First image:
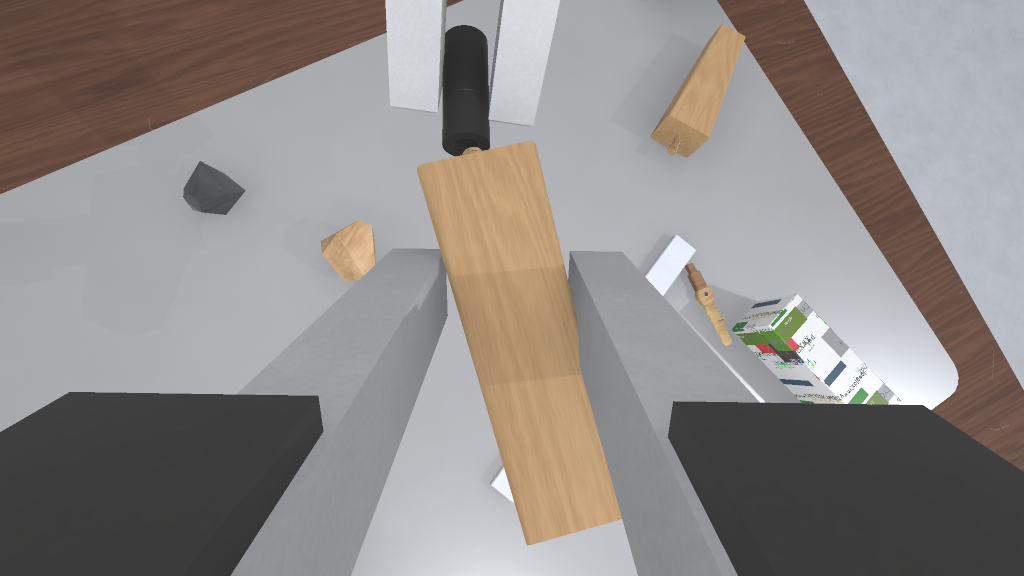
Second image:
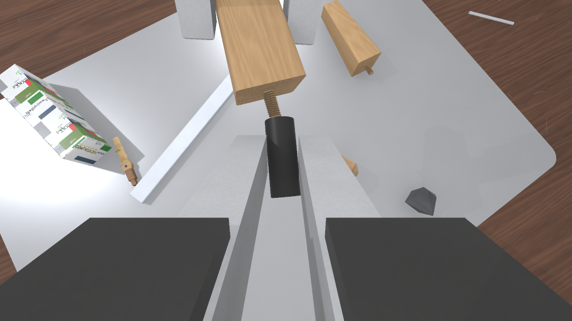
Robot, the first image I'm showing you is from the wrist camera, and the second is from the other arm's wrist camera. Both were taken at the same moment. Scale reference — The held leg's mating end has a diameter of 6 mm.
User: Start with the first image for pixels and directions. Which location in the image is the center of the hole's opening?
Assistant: [466, 145]

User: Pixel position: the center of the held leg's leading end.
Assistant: [472, 153]

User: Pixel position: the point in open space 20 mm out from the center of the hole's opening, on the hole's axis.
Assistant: [467, 212]

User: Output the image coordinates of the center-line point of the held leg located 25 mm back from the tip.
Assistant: [492, 229]

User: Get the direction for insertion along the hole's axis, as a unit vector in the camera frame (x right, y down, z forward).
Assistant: [-0.03, -0.97, 0.23]

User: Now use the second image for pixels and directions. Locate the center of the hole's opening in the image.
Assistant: [279, 120]

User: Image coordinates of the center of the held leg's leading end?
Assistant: [275, 117]

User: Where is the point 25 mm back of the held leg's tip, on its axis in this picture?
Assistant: [260, 63]

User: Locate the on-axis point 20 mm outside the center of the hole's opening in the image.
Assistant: [275, 79]

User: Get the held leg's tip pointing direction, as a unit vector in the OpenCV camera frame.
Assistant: [0.27, 0.96, 0.07]

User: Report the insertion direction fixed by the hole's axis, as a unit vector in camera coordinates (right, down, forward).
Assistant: [0.09, 0.99, -0.12]

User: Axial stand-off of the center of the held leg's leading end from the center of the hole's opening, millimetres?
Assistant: 1.9 mm

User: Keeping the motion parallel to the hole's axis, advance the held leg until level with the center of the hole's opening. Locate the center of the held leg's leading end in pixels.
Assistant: [275, 121]

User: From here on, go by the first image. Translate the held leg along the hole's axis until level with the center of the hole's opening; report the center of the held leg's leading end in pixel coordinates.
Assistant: [472, 147]

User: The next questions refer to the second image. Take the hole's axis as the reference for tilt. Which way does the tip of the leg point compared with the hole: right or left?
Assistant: Right

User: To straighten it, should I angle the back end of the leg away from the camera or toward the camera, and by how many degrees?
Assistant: Away from the camera, 11 degrees

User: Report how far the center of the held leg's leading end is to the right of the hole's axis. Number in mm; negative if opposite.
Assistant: -1.6

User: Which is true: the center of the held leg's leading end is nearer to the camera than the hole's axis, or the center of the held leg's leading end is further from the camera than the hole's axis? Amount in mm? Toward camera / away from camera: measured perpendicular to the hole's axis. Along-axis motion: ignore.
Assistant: further, 0.8 mm
